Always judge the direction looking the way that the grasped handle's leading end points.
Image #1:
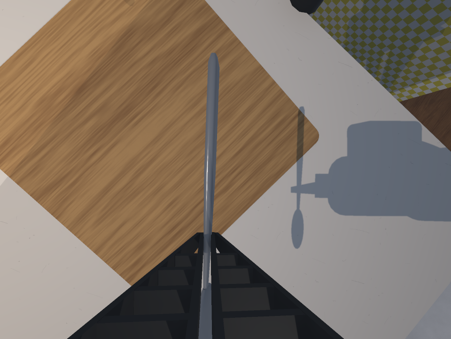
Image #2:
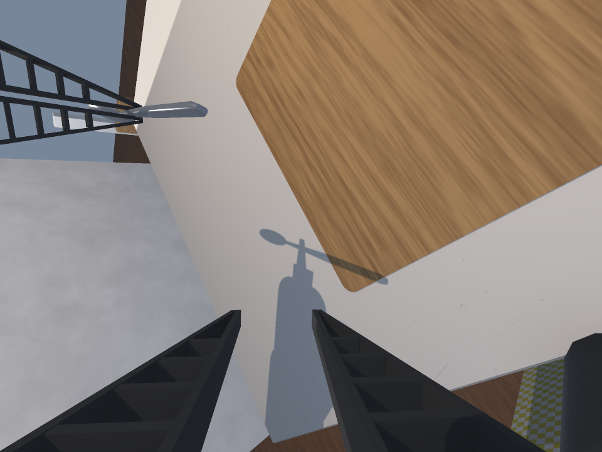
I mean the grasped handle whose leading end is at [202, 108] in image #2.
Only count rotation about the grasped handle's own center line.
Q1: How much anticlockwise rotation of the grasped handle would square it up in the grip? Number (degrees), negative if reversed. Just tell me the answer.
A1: -17
